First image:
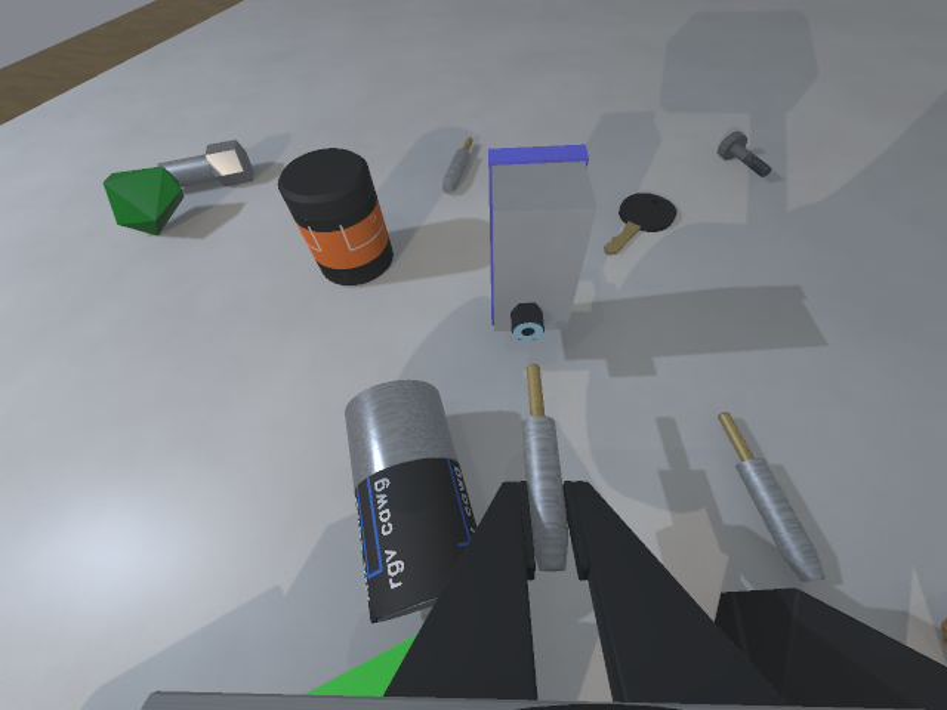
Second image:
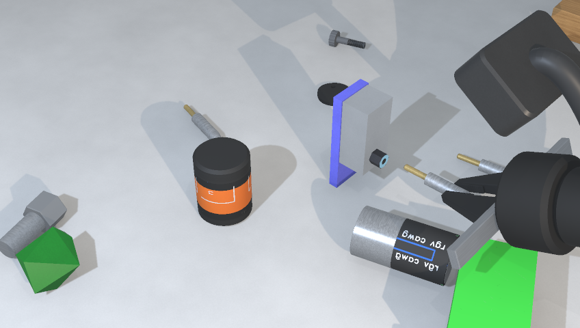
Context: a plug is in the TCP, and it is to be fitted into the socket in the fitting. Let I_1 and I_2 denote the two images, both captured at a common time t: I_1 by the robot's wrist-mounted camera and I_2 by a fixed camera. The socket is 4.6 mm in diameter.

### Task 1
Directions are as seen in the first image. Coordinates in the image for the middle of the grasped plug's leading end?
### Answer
[532, 366]
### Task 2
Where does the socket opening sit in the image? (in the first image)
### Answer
[528, 331]
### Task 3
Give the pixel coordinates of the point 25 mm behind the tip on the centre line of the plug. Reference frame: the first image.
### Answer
[540, 447]
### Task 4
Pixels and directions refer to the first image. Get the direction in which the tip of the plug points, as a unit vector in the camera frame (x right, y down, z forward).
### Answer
[0.00, -0.83, 0.56]
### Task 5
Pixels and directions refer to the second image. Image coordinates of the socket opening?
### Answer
[383, 161]
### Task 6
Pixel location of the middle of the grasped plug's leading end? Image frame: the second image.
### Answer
[404, 166]
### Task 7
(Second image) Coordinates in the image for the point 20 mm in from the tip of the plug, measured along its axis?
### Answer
[430, 179]
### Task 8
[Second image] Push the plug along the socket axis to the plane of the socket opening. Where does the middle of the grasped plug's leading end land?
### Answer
[384, 155]
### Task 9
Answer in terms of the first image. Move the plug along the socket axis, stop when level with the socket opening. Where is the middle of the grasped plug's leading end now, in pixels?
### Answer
[528, 321]
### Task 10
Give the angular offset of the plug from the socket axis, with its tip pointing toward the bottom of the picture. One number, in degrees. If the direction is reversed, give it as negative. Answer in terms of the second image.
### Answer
1
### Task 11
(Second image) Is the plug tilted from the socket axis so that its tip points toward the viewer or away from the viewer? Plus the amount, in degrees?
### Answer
1° away
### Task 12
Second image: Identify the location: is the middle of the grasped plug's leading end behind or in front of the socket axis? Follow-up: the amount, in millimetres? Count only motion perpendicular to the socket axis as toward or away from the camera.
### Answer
4.0 mm in front
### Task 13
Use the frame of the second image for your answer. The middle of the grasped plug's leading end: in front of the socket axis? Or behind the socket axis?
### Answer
In front
